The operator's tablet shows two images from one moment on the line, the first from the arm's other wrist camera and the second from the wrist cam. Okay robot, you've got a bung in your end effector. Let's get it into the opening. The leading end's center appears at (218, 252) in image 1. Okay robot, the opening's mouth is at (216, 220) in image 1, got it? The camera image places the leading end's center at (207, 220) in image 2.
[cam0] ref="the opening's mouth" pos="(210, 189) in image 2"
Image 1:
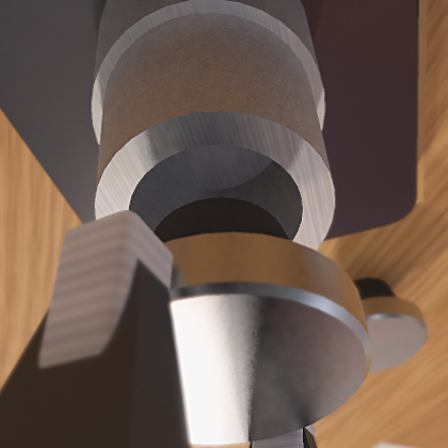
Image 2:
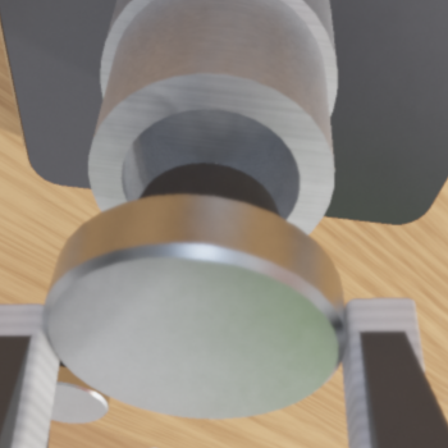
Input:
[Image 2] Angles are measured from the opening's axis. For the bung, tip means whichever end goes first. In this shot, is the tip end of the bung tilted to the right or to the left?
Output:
It's tilted to the right.
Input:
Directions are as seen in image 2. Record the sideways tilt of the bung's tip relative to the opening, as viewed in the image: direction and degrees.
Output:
Right, 2°
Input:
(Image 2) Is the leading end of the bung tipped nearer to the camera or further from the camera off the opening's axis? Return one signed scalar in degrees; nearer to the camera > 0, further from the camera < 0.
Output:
0
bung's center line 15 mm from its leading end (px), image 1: (223, 326)
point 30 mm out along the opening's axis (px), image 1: (226, 372)
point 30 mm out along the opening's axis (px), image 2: (198, 340)
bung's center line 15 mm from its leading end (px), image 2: (199, 295)
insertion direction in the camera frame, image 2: [0.06, -0.85, 0.53]
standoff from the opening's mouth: 7.3 mm
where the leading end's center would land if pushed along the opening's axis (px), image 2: (210, 189)
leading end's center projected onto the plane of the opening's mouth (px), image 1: (216, 220)
